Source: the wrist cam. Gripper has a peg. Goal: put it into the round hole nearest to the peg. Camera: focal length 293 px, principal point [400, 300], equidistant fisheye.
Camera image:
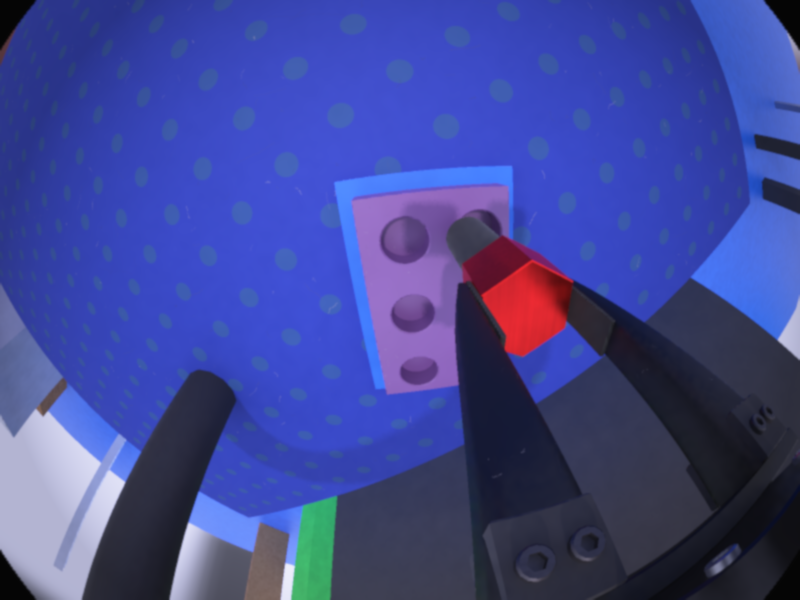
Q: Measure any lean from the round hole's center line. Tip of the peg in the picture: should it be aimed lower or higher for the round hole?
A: lower
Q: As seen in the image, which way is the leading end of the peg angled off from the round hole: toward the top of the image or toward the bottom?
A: top
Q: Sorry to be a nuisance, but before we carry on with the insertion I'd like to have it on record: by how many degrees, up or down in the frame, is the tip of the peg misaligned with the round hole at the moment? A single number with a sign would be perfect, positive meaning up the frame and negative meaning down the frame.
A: +2°
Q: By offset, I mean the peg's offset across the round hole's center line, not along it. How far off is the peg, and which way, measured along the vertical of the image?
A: 3 mm toward the bottom
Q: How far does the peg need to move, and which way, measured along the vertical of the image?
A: 3 mm toward the top
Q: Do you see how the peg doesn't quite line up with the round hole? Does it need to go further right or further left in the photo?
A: It needs to go further right.
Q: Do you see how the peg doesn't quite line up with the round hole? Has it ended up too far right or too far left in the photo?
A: It's ended up too far left.
